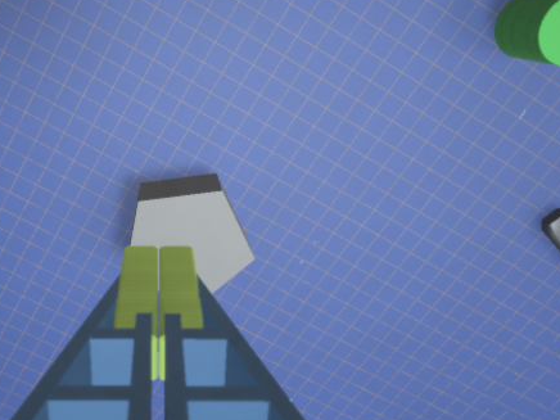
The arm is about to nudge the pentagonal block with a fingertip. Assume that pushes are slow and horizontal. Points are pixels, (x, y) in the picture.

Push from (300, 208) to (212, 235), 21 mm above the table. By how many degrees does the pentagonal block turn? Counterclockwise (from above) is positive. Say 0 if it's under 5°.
0
